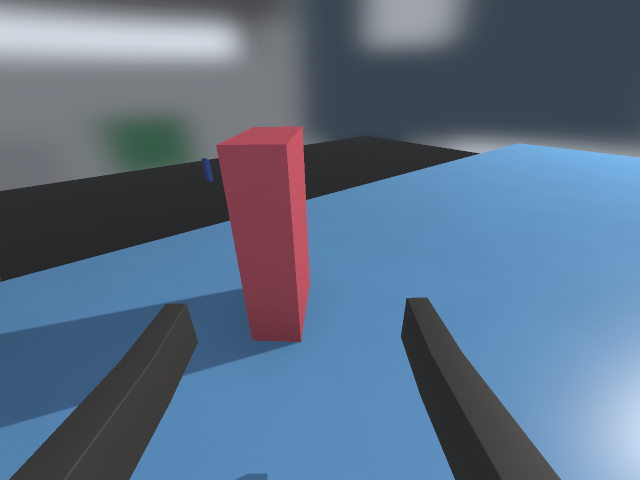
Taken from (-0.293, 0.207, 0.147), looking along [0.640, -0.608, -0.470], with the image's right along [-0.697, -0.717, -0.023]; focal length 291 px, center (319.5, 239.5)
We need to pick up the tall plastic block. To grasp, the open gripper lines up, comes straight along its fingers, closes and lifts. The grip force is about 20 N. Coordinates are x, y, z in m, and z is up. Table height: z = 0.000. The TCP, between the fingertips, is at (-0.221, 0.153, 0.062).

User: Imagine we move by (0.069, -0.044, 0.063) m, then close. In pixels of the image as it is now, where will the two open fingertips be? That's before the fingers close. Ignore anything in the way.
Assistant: (193, 133) and (350, 129)

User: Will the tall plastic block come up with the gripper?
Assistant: Yes

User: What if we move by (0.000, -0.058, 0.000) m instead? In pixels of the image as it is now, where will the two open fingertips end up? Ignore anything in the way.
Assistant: (300, 267) and (462, 263)
